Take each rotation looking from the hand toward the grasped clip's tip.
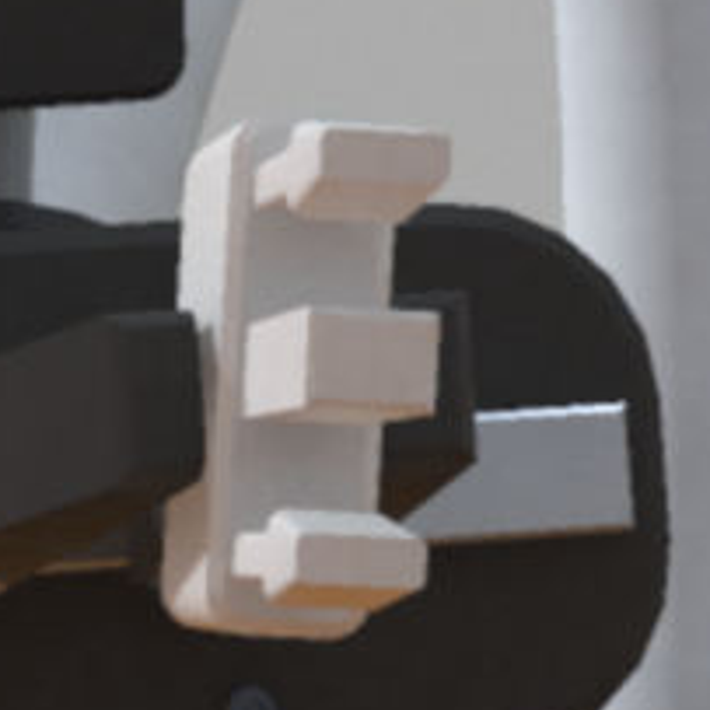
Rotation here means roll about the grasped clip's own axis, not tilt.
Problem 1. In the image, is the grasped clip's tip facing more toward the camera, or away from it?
Toward
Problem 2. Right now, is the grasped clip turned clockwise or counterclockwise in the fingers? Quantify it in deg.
Counterclockwise, 7°
